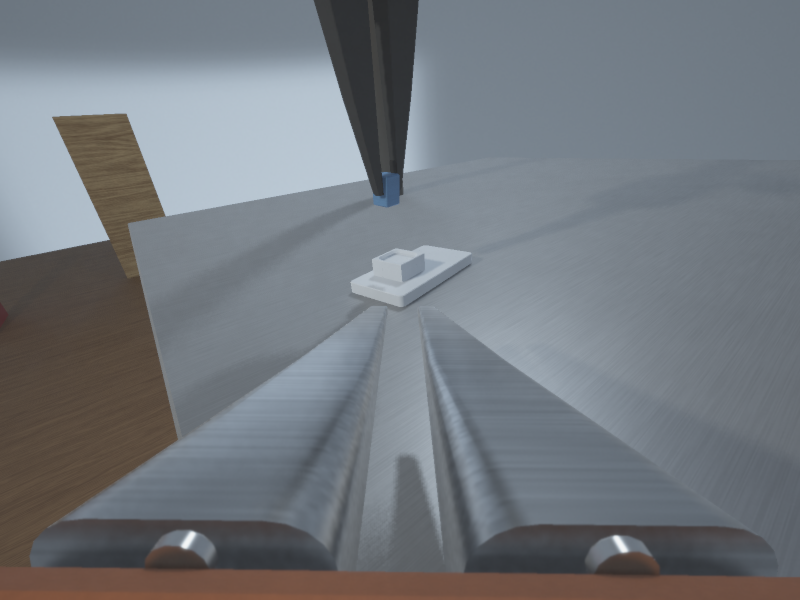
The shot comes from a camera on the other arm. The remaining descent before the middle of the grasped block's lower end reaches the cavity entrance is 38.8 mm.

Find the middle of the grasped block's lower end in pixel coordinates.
(386,204)
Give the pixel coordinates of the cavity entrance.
(398,256)
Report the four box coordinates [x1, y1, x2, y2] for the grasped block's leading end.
[374, 201, 398, 207]
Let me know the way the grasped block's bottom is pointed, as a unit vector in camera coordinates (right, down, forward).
[0.01, 0.87, 0.50]
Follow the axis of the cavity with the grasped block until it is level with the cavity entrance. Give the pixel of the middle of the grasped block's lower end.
(391,254)
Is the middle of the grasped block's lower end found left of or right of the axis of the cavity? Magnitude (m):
left, 0.005 m
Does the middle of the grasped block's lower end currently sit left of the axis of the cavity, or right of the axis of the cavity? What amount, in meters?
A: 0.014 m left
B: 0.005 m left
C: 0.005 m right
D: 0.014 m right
B
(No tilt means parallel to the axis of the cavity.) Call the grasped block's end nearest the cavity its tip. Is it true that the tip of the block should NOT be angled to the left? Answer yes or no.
yes
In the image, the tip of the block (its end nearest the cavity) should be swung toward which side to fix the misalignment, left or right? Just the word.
right
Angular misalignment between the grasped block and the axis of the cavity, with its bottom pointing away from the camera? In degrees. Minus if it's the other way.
+4
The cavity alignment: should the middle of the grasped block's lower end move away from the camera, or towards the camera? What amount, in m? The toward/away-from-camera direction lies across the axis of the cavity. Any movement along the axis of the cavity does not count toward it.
Hard to tell from this view: probably between 0.010 m towards and 0.000 m. A closer look or another angle would help.
